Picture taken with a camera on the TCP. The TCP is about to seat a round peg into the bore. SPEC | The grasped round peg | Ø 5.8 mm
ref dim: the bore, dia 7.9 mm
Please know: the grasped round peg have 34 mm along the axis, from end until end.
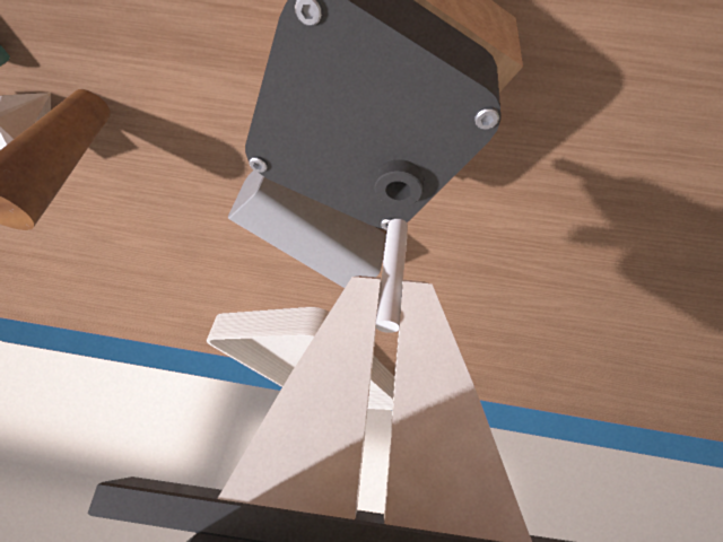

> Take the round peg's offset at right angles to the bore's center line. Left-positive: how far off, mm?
-1 mm

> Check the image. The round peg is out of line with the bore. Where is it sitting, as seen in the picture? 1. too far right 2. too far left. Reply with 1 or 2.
1

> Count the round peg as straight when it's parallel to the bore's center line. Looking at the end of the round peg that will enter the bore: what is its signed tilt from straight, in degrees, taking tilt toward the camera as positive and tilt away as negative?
-3.5°

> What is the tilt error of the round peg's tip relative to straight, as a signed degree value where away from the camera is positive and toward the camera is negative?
+3.5°

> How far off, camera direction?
3 mm too far from the camera.

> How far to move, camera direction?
3 mm toward the camera.
